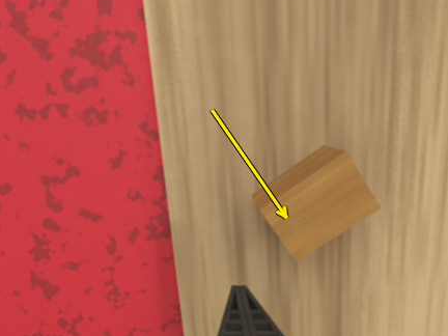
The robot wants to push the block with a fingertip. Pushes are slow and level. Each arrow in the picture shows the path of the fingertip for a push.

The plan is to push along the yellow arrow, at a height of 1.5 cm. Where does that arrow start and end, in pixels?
From (212, 110) to (285, 216)

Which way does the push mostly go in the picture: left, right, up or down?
down

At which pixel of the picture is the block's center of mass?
(310, 200)

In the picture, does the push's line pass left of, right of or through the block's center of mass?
Left of it

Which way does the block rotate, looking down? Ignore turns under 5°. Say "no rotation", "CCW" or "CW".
CCW
